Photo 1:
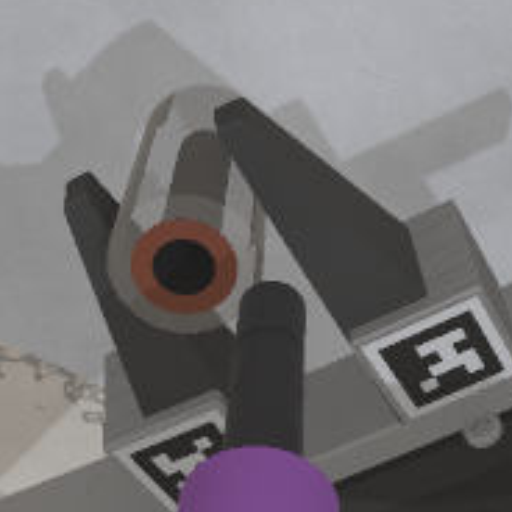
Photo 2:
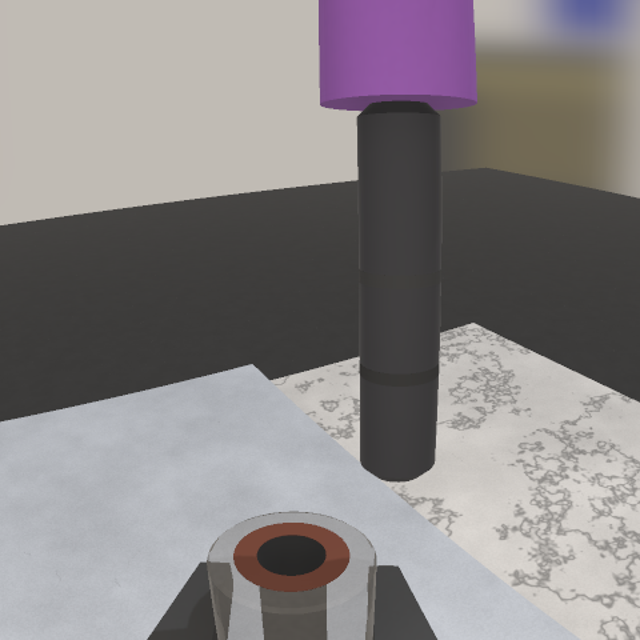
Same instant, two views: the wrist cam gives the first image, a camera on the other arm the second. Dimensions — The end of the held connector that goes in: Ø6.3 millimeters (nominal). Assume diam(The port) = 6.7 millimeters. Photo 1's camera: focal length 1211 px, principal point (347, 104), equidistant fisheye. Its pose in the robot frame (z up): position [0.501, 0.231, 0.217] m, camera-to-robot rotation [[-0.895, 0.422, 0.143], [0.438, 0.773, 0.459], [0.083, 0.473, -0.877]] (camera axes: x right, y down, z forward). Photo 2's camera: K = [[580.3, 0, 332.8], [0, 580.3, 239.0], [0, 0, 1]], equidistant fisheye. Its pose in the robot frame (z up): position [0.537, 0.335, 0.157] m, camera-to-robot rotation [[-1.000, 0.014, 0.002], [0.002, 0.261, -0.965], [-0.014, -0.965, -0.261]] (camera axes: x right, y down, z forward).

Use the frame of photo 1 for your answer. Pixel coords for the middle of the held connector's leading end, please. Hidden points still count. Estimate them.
(272, 304)

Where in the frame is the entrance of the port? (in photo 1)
(184, 267)

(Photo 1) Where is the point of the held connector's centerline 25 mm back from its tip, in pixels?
(261, 467)

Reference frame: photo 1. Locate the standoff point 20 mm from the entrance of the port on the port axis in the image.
(165, 373)

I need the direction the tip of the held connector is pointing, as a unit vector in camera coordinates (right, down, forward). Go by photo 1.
[-0.02, -0.36, 0.93]

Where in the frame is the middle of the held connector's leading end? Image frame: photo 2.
(397, 469)

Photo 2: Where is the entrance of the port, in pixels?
(291, 554)

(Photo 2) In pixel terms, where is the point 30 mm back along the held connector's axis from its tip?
(398, 104)

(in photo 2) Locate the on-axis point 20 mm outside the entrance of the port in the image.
(285, 366)

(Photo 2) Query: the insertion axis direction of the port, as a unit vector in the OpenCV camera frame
[0.00, 0.99, 0.12]

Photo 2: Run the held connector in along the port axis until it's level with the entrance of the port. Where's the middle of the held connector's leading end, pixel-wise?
(391, 569)

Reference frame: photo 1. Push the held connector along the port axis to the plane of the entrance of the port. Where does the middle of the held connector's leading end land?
(275, 249)

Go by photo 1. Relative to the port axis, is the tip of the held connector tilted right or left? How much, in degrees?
right, 0.8 degrees

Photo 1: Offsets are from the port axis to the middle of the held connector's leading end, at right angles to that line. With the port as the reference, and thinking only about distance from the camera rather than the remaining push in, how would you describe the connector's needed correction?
Further from the camera

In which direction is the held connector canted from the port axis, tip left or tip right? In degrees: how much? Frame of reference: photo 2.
right, 1.0 degrees
